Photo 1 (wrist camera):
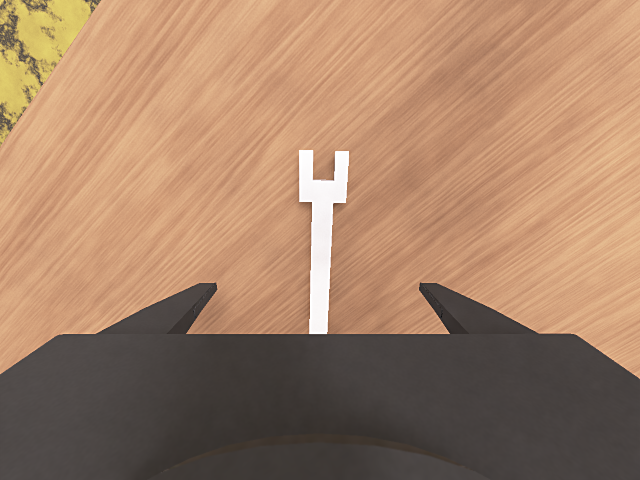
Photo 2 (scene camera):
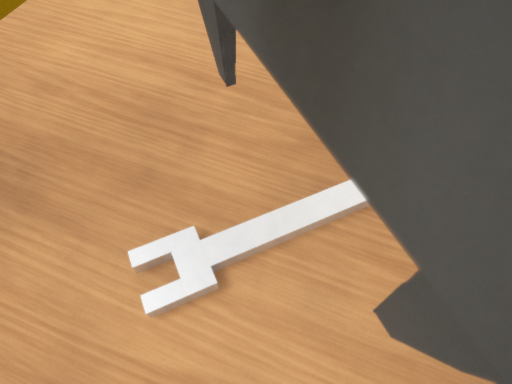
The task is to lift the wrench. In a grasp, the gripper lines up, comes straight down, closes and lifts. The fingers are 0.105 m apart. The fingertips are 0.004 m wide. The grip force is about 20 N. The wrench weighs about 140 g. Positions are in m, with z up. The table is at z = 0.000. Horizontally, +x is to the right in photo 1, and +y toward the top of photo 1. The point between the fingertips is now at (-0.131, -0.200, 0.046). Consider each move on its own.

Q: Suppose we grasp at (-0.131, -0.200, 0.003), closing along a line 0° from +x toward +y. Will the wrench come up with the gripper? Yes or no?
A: Yes

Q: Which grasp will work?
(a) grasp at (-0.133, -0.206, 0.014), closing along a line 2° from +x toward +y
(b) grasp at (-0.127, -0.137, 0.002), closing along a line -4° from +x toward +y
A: (b)

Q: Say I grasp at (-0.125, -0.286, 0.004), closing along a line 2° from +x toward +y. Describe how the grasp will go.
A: It's held firmly, and lifts cleanly.

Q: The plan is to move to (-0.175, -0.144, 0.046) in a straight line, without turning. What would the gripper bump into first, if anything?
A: Nothing

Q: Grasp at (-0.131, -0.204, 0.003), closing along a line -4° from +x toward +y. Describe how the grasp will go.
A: It's held firmly, and lifts cleanly.

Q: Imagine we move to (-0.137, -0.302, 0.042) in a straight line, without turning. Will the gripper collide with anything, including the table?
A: No.
